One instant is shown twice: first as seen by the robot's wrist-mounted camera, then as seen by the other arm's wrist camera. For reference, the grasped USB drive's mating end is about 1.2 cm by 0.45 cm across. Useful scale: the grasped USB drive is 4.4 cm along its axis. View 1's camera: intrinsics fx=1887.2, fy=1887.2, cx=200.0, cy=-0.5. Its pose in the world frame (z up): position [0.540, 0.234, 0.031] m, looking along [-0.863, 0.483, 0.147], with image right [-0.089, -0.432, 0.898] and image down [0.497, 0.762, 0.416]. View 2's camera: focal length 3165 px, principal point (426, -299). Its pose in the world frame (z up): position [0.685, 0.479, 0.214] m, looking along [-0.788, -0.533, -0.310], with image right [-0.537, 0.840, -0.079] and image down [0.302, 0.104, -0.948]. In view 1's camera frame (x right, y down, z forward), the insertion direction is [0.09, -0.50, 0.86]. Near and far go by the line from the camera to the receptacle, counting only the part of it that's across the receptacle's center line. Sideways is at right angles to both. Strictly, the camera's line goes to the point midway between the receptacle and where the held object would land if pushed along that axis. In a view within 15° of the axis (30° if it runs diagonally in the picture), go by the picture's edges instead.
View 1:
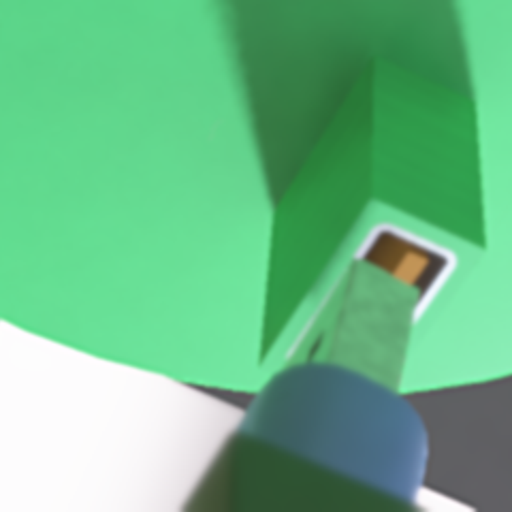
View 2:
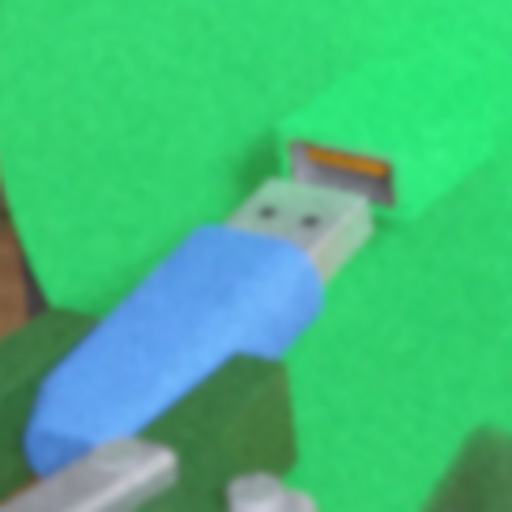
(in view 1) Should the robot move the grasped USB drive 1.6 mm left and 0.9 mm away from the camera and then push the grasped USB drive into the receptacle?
Not yet. That move goes the wrong way. Tilt the grasped USB drive's rear end 8° right and 3° away from the camera, pivoting on its tip. Move the grasped USB drive 1.6 mm right and 0.9 mm away from the camera. Then push it straight in.
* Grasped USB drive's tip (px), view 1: (343, 338)
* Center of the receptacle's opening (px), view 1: (369, 311)
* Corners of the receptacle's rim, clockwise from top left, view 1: (382, 226), (451, 258), (357, 390), (290, 361)
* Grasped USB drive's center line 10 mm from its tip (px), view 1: (316, 444)
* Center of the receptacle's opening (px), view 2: (342, 173)
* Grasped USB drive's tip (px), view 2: (322, 204)
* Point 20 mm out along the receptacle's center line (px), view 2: (229, 257)
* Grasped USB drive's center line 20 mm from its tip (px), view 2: (214, 316)
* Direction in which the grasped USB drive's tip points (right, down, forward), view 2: [0.51, -0.43, 0.74]
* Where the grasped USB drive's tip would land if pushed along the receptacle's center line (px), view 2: (342, 188)
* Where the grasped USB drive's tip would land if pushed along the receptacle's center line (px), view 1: (344, 299)
